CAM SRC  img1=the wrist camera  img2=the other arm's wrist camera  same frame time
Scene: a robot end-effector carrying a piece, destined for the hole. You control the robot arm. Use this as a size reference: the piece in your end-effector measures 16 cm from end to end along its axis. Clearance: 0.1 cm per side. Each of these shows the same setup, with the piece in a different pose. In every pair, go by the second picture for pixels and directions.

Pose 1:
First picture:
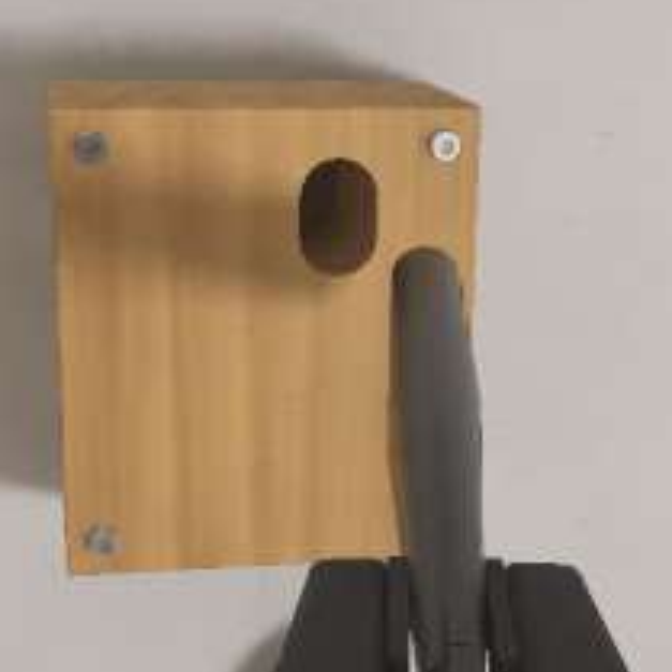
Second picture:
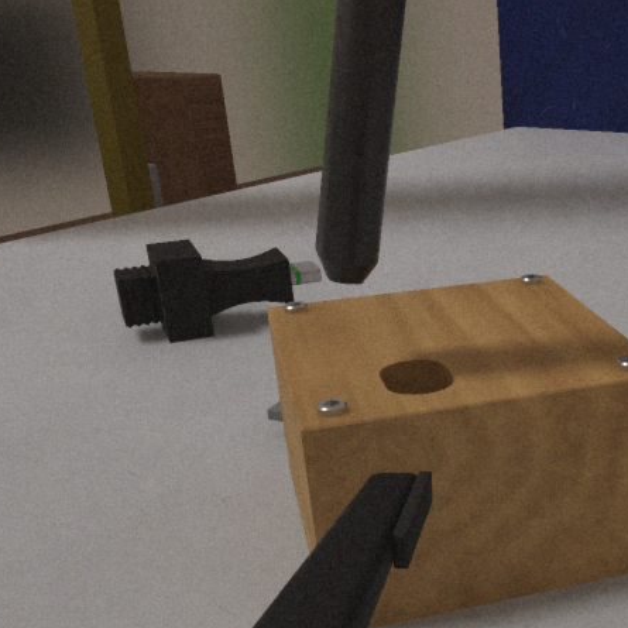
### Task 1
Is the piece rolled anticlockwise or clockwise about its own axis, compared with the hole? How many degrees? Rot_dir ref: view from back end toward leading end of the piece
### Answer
0°

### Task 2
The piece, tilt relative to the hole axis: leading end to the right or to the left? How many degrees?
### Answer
12° left

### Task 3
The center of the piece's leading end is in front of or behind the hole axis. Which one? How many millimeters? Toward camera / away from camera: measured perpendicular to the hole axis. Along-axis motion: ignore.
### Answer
6.7 mm behind

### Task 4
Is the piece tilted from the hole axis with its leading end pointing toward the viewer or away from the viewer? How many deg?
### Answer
2° toward

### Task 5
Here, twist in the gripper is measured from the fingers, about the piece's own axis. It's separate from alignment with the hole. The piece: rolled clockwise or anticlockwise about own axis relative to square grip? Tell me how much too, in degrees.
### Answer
0°

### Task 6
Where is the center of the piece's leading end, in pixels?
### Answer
[344, 277]

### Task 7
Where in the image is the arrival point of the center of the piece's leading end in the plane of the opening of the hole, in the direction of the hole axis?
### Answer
[354, 369]

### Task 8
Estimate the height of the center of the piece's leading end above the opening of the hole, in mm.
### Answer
16.5

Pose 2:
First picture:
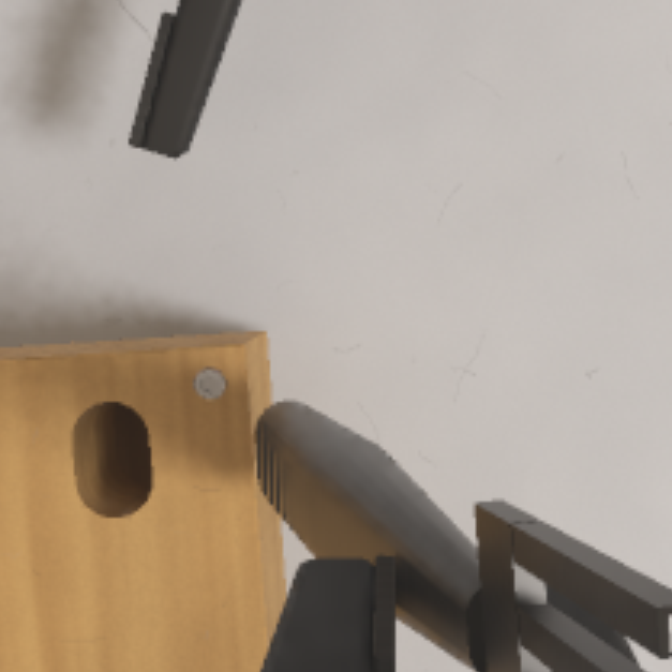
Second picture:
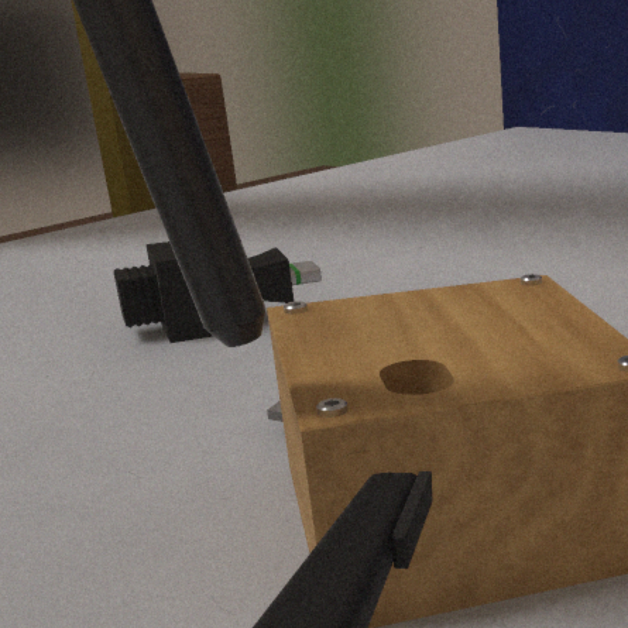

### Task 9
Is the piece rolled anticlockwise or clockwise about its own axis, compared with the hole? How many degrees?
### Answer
1° anticlockwise

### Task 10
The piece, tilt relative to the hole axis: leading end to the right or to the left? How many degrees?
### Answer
11° right

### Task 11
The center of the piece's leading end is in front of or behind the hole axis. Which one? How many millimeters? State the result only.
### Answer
3.2 mm in front

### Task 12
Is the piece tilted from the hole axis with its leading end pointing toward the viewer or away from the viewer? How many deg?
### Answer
1° away

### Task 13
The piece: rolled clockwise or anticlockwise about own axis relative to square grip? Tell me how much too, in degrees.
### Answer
6° anticlockwise

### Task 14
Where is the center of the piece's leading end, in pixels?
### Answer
[242, 335]

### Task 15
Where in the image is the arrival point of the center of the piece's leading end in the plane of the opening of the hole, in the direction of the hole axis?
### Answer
[252, 401]

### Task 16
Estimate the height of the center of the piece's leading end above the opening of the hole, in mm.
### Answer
11.2

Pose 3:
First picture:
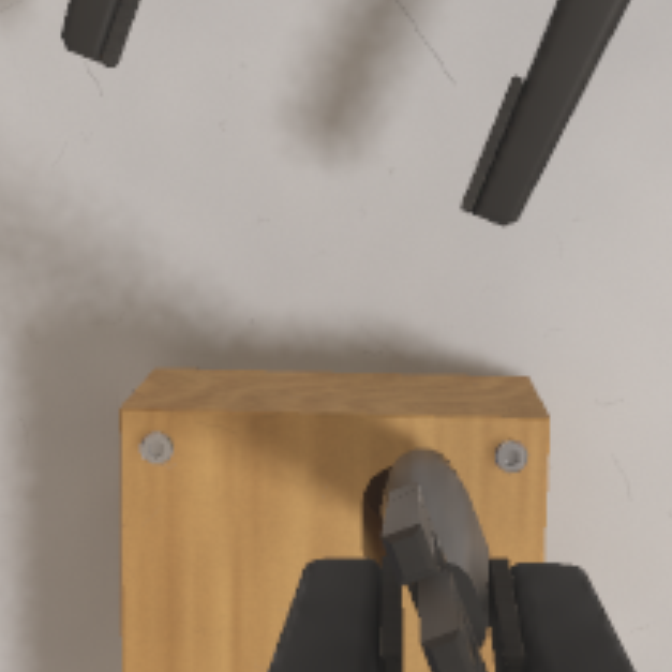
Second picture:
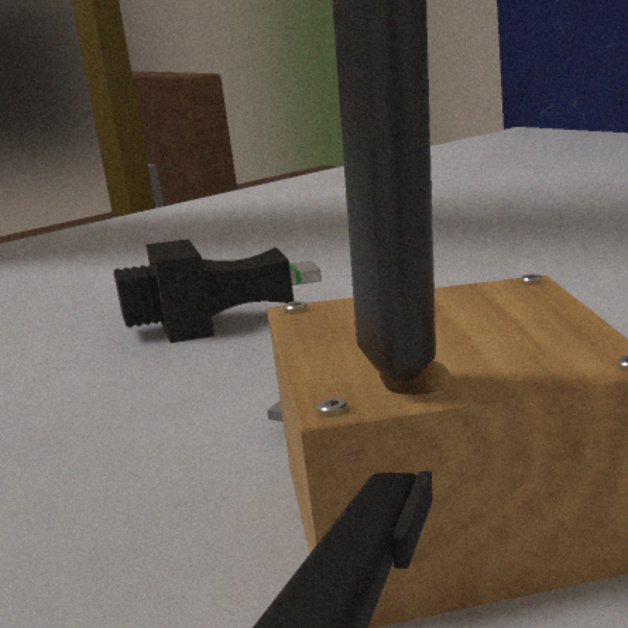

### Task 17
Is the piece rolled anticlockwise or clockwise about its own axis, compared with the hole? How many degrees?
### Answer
22° anticlockwise

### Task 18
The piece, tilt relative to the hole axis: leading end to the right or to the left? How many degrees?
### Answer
2° left

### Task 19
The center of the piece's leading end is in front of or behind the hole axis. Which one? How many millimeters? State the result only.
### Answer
4.9 mm in front

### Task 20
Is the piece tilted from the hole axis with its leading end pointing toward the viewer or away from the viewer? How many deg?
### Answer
10° away

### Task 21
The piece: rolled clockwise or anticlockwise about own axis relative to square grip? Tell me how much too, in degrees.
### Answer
22° anticlockwise

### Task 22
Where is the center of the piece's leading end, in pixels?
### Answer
[397, 368]

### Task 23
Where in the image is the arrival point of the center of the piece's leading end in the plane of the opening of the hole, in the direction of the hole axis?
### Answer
[398, 388]

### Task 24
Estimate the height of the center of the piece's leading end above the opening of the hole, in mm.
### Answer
3.4
